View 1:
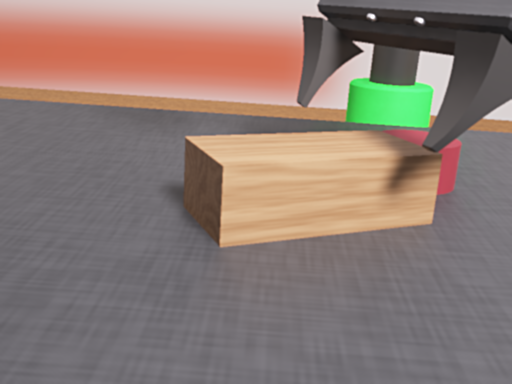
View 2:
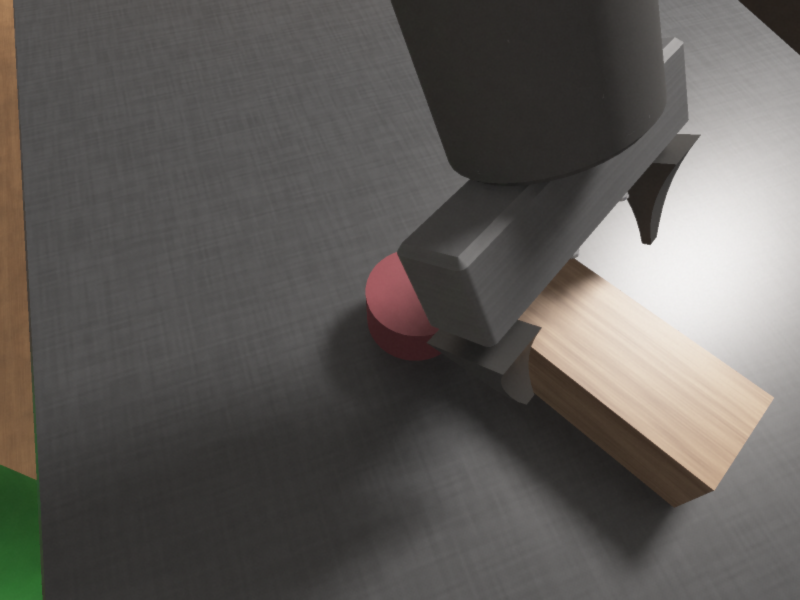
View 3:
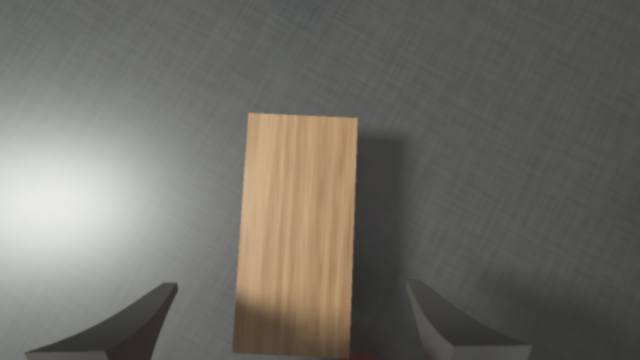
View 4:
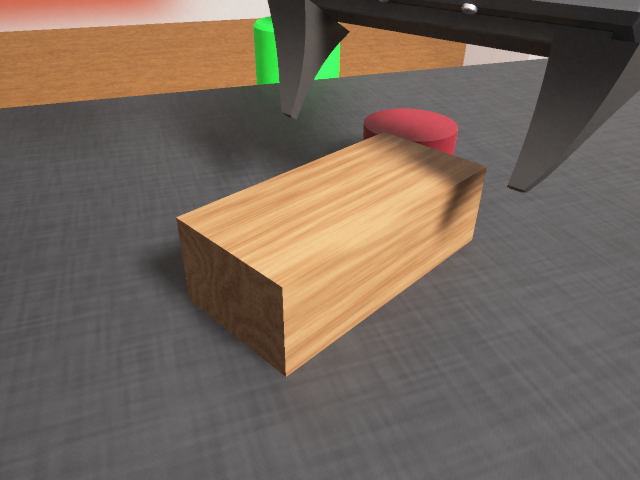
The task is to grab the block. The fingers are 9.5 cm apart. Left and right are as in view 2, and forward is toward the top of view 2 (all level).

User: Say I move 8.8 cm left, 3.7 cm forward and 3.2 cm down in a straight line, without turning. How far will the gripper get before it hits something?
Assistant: All the way
